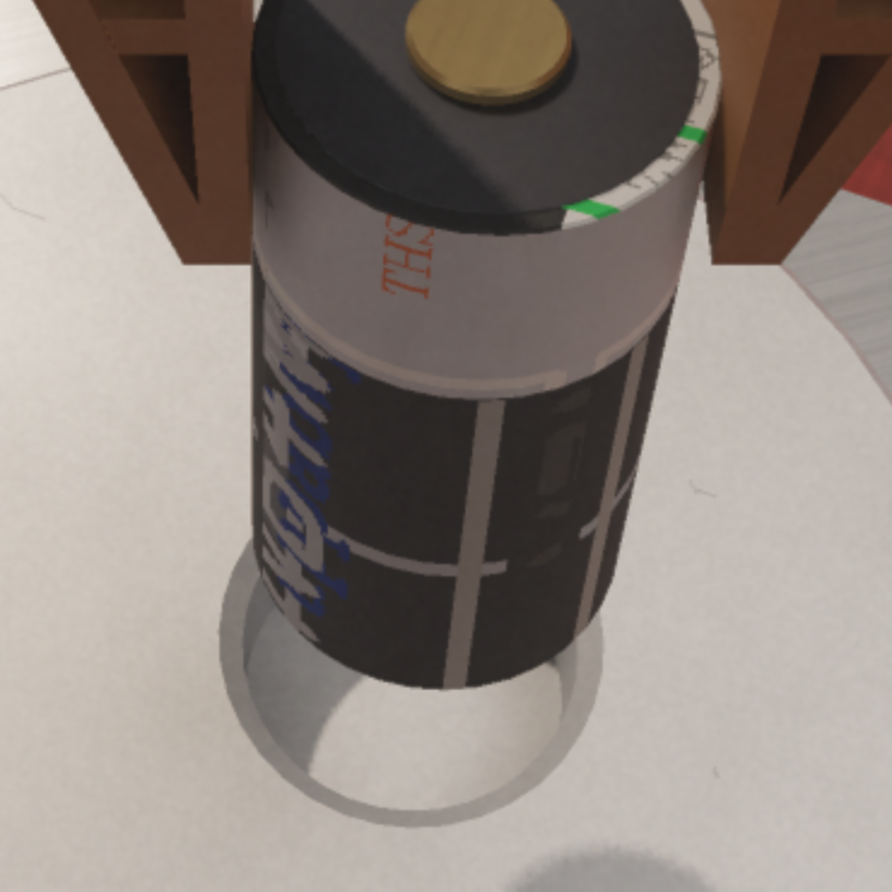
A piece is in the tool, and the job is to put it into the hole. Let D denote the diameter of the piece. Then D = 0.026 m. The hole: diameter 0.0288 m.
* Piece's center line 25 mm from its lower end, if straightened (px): (457, 375)
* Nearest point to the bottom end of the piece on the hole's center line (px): (435, 459)
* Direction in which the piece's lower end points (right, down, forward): [-0.02, 0.63, 0.77]

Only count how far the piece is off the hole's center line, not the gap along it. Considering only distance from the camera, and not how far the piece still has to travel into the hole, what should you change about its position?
Move it farther from the camera
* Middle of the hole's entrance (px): (411, 636)
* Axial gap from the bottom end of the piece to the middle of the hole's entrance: 37 mm
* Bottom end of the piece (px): (434, 527)

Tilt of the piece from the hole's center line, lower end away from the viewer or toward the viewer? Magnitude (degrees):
10° toward
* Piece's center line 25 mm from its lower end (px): (457, 317)
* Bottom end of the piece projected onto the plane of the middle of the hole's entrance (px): (410, 696)
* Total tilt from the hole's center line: 10°
